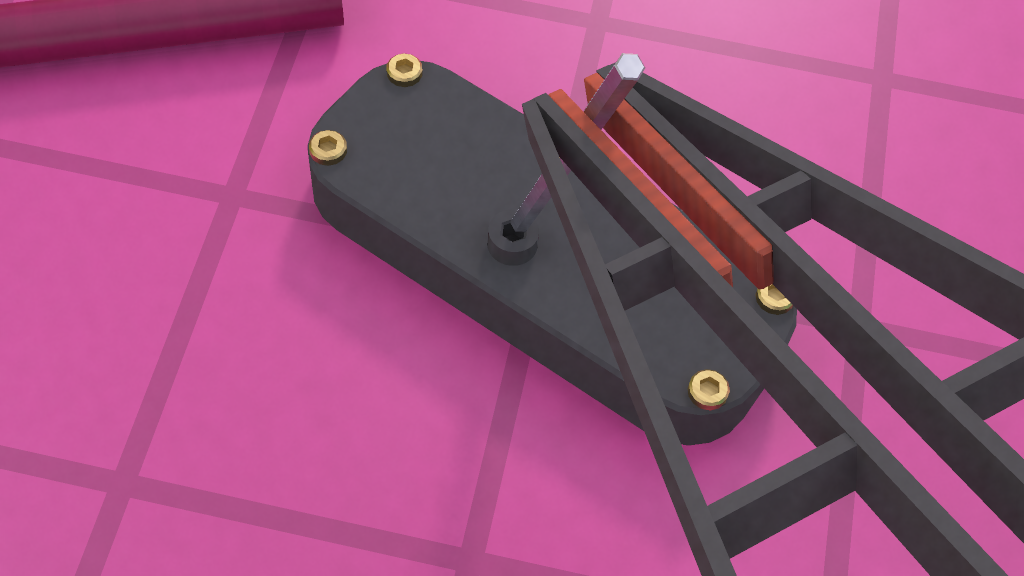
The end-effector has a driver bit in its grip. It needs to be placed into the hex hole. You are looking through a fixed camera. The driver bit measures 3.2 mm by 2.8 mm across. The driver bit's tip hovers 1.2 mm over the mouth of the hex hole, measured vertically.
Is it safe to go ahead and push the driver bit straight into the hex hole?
No. Tilt the driver bit's top 8° to the left and 19° away from the viewer, pivoting on its leading end. Roll it 23° anticlockwise, as seen from its top. Move the driver bit 0.9 mm to the left and 0.7 mm toward the viewer. Then slide it straight in.
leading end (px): (520, 222)
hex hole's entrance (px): (513, 230)
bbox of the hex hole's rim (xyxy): [502, 220, 524, 240]
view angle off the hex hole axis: 33°
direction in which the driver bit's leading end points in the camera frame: [-0.15, 0.18, 0.97]
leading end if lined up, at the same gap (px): (514, 226)
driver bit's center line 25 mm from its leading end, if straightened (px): (531, 121)
